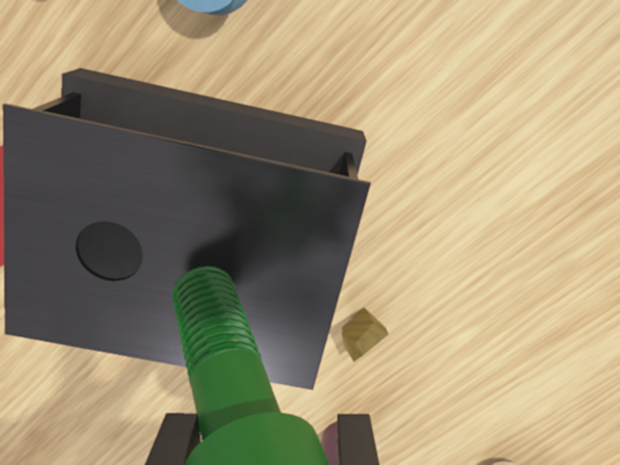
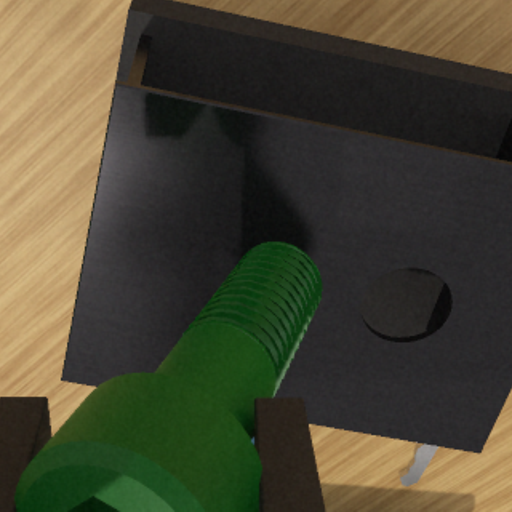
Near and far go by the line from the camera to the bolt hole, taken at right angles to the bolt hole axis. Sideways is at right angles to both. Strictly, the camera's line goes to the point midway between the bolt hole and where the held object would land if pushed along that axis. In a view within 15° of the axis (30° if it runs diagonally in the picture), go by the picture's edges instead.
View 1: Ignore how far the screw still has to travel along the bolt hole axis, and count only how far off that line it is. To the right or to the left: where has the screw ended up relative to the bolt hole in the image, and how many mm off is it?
To the right, 31.4 mm
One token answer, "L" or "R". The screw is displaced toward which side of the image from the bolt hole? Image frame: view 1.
R
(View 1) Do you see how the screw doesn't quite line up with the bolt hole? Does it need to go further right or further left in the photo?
It needs to go further left.
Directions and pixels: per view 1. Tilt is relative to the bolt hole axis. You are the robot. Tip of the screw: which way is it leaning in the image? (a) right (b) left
b
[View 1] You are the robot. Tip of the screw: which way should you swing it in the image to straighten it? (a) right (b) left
a
